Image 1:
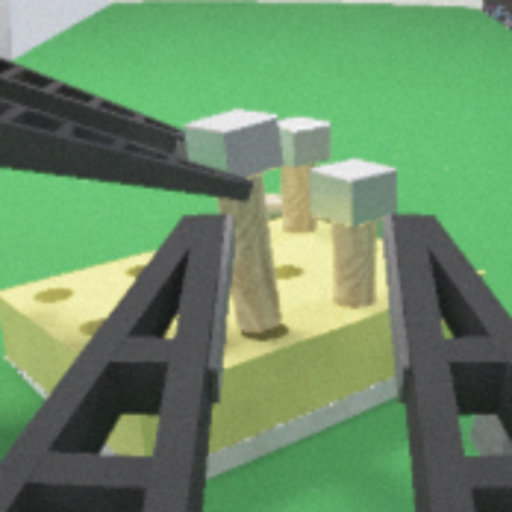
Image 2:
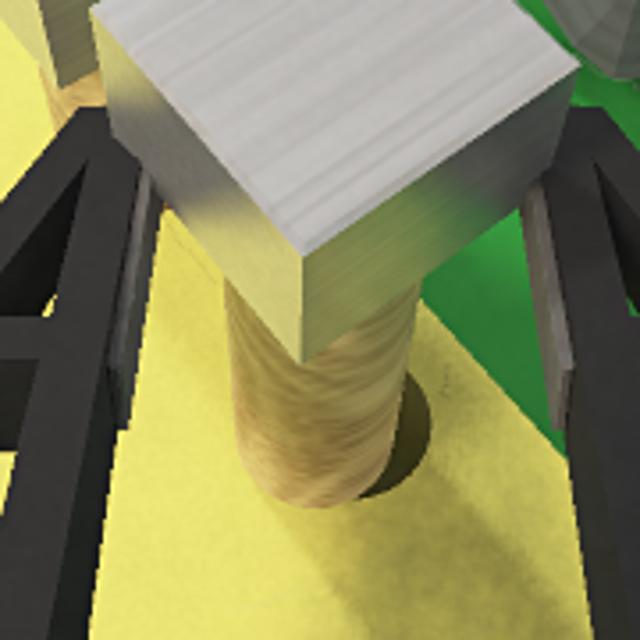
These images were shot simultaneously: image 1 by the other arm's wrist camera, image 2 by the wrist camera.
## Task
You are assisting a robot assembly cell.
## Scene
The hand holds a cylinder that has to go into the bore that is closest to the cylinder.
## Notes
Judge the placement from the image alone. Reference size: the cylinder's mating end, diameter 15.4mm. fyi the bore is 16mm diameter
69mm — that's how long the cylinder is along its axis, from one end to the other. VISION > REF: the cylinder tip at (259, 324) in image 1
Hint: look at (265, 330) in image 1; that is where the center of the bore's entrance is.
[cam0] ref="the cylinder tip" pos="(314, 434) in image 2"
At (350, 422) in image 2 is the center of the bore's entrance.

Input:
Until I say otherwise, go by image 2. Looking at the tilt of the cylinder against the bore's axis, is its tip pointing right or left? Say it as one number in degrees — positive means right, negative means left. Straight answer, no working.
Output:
-2
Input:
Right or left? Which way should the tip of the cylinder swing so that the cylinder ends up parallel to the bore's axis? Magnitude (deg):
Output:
2° right
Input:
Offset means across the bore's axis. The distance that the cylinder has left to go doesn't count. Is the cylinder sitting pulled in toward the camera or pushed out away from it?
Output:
Pulled in toward the camera, 1.7 mm.
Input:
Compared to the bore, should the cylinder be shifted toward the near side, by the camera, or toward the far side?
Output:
Toward the far side, 1.7 mm.
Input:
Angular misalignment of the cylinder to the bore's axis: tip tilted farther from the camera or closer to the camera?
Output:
Farther
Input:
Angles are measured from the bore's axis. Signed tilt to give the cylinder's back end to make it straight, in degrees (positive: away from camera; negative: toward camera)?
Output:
+5°
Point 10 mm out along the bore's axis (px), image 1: (263, 302)
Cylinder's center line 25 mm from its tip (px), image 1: (249, 254)
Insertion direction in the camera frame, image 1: [0.03, 0.96, 0.29]
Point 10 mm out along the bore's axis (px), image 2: (350, 375)
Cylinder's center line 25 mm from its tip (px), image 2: (319, 332)
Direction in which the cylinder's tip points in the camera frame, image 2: [-0.03, 0.52, 0.85]
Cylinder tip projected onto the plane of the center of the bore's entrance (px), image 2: (314, 438)
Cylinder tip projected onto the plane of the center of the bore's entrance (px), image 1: (259, 326)
